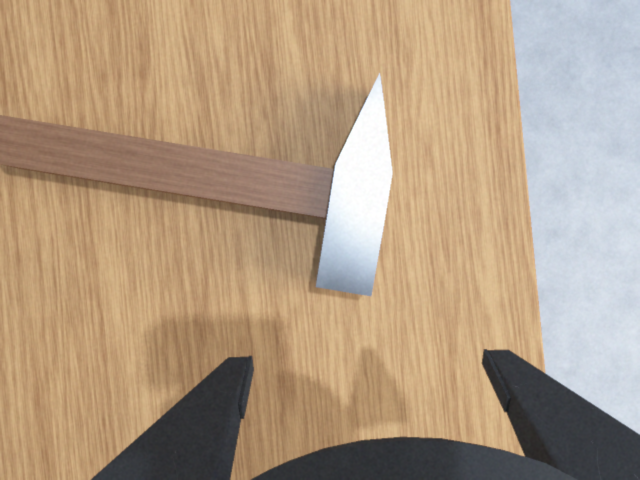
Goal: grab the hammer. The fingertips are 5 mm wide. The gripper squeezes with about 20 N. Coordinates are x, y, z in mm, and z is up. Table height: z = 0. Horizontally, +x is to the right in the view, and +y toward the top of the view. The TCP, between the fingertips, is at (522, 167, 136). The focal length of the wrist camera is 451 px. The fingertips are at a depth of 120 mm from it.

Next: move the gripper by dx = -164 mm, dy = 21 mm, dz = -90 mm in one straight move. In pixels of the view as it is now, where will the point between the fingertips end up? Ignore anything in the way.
(3, 261)

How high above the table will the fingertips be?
47 mm

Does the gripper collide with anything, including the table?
No

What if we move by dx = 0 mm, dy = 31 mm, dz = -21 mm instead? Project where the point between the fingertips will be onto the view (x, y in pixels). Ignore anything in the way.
(361, 243)

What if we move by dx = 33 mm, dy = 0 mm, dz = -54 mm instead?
(442, 321)
